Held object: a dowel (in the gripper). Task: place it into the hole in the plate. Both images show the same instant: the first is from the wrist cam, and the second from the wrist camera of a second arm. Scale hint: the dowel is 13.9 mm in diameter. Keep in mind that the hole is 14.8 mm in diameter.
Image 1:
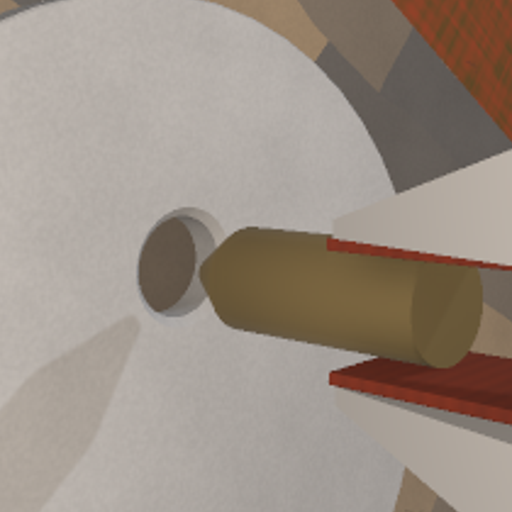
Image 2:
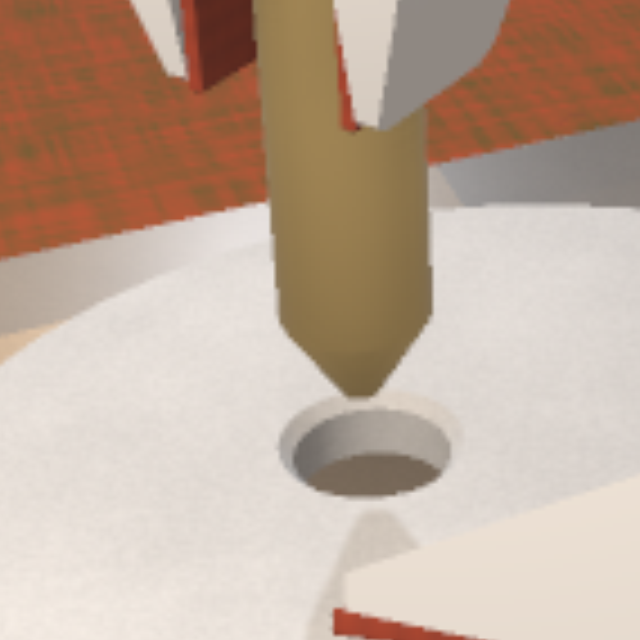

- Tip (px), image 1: (208, 272)
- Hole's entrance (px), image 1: (185, 267)
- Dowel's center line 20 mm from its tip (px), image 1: (309, 286)
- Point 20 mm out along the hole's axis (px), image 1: (280, 280)
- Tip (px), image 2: (360, 388)
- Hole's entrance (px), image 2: (371, 441)
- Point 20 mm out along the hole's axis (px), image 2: (360, 256)
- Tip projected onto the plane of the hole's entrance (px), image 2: (364, 448)
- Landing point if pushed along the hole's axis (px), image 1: (178, 268)
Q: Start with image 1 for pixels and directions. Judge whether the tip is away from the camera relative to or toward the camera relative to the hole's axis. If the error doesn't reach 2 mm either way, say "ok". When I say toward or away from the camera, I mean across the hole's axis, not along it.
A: ok
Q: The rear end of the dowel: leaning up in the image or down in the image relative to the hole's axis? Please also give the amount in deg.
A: 0 deg
